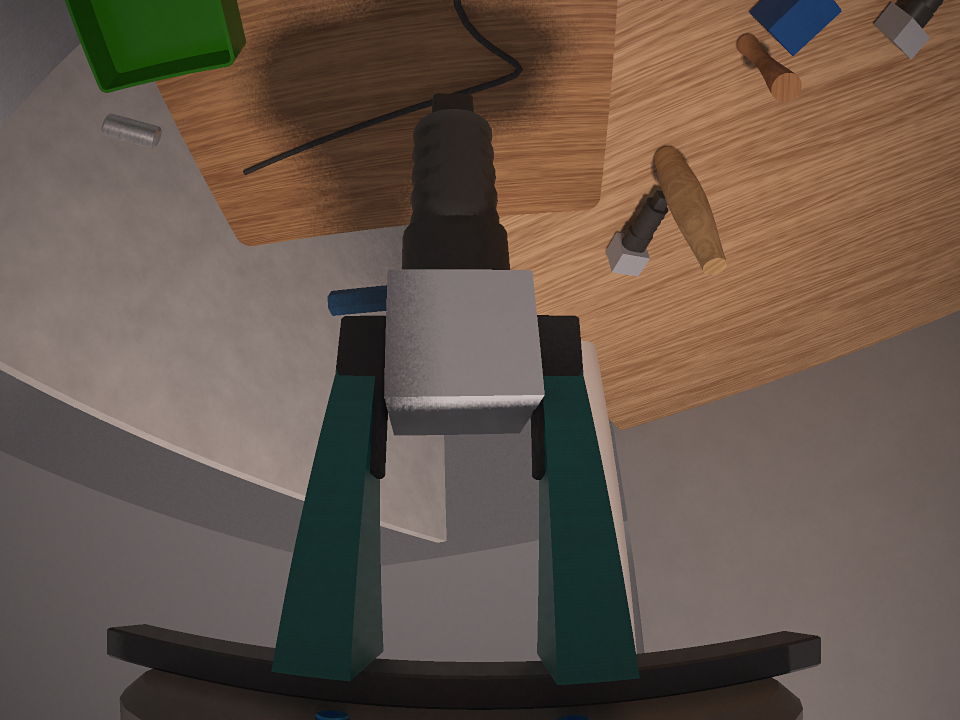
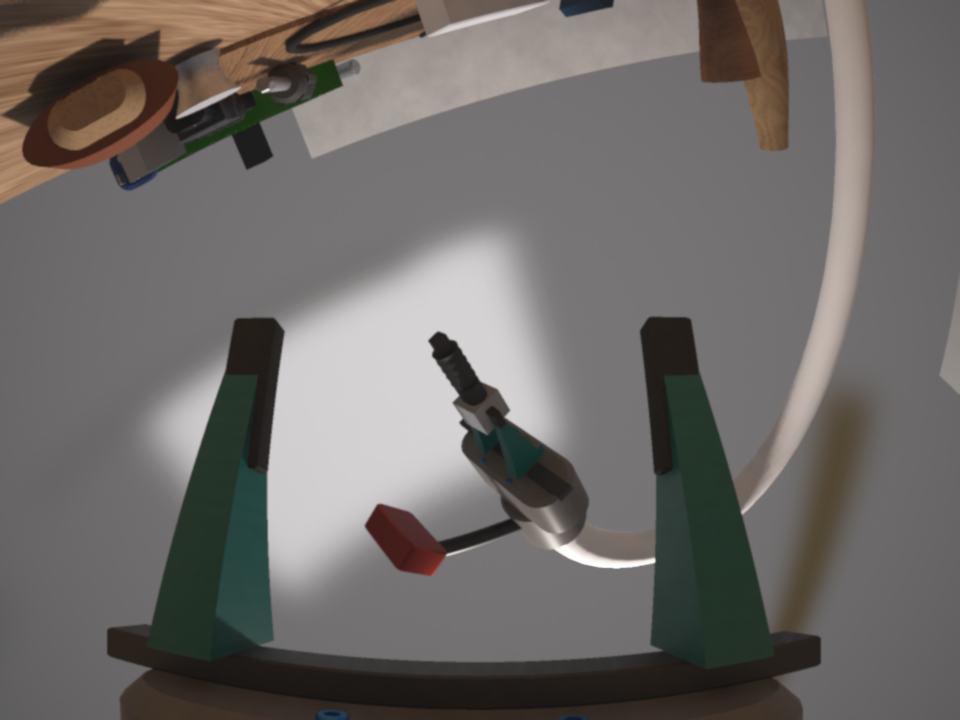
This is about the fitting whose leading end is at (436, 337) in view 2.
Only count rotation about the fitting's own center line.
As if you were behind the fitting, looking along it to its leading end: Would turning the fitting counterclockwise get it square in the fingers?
Yes

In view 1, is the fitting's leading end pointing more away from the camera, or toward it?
Away
